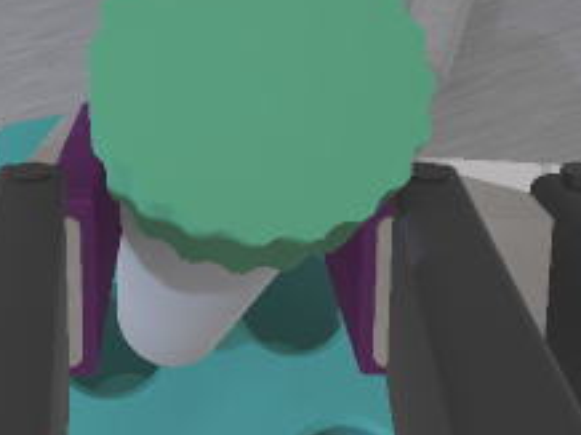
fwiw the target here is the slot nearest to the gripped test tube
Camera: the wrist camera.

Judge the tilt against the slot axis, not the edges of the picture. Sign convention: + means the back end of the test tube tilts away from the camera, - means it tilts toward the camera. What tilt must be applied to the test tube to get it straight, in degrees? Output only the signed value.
+16
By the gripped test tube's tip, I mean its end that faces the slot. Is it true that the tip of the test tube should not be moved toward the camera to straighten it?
No
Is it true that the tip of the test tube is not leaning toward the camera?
Yes
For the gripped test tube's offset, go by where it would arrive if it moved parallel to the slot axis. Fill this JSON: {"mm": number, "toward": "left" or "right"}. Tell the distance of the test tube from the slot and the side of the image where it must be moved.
{"mm": 13.6, "toward": "left"}
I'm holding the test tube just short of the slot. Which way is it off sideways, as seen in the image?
Right.
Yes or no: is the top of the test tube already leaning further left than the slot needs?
no
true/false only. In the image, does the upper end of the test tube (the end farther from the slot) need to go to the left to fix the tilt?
true
